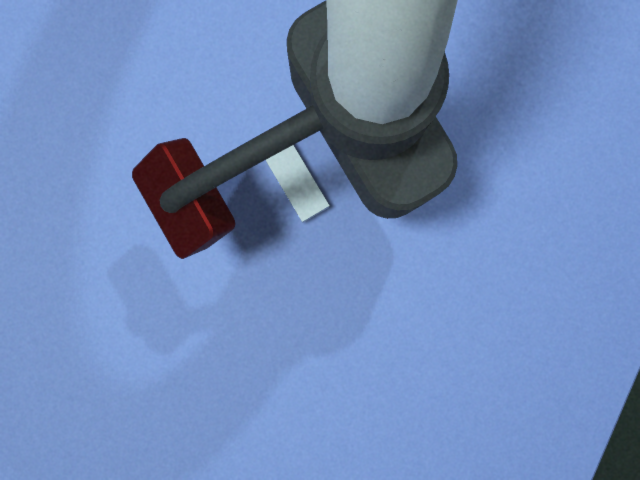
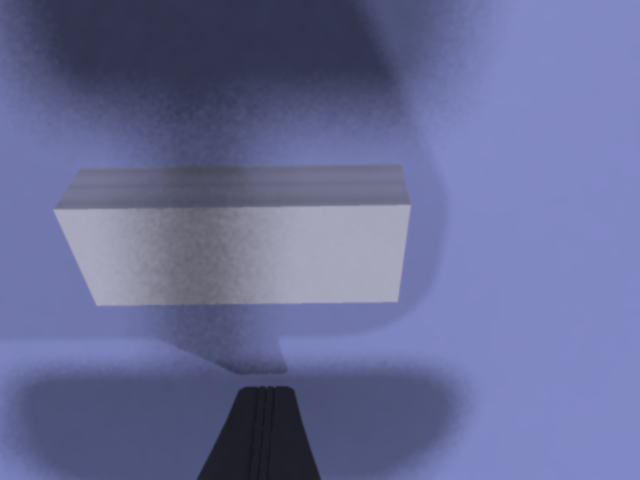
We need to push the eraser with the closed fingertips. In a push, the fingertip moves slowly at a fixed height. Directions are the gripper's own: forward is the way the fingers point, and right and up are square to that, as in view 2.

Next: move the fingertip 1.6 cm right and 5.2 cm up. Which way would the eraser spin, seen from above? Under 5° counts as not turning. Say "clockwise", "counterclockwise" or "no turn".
counterclockwise

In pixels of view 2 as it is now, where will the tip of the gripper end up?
[325, 242]

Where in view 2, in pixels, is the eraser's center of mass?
[244, 236]

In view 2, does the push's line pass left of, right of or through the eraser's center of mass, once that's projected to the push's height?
Right of it

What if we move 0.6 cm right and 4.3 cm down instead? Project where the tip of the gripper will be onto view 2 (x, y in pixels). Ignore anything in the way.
[295, 463]
